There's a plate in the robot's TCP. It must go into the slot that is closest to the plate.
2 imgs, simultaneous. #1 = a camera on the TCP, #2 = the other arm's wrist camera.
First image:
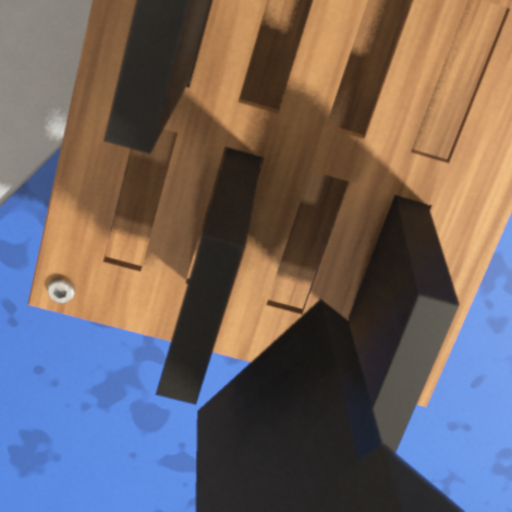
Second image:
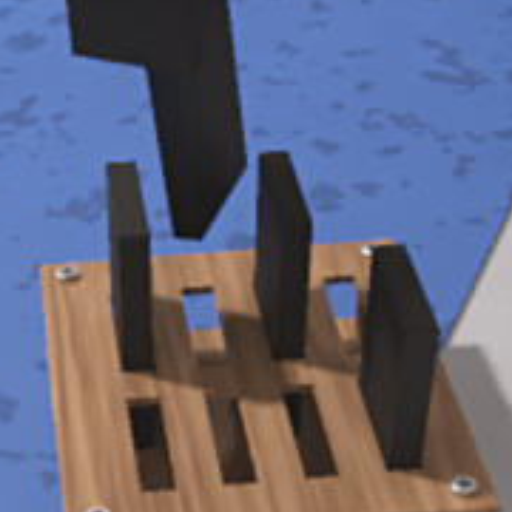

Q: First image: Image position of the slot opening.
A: [306, 245]
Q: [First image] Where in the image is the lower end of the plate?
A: [271, 365]
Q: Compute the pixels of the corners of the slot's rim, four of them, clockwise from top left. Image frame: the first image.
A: [310, 170], [349, 181], [302, 314], [266, 305]
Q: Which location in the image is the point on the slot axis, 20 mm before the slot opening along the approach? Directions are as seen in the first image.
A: [304, 310]
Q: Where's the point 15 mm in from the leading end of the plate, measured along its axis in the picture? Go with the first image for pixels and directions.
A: [280, 439]
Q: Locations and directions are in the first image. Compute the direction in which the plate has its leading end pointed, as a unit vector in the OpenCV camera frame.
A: [-0.13, -0.36, 0.92]
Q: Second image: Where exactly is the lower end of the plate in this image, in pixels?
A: [211, 202]
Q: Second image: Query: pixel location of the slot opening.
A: [205, 325]
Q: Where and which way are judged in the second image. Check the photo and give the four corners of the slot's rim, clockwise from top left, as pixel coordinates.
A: [180, 288], [212, 285], [231, 364], [197, 367]
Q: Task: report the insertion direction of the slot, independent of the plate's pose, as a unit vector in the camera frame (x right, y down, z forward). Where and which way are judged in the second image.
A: [0.02, 0.69, 0.72]
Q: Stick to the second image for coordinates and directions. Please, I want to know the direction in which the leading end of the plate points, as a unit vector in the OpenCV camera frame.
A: [0.15, 0.67, 0.73]
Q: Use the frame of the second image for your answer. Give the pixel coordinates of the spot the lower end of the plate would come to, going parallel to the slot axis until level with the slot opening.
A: [210, 298]
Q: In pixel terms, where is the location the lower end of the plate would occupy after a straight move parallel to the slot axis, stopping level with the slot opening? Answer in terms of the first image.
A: [278, 286]
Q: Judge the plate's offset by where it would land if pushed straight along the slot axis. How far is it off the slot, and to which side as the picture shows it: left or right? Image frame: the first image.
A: 4.5 mm to the left
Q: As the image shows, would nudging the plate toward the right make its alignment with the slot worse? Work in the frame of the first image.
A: No
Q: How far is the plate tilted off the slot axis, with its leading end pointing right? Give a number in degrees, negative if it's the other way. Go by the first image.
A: -8
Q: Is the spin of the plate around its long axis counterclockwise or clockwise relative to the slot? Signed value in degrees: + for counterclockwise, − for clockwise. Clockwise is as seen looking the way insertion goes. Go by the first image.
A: -28
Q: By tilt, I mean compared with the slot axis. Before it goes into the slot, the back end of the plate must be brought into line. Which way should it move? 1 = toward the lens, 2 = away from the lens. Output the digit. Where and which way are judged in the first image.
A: 1
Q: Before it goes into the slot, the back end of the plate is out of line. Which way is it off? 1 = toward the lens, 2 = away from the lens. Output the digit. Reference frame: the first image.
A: 2
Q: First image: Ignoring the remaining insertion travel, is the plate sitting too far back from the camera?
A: Yes.
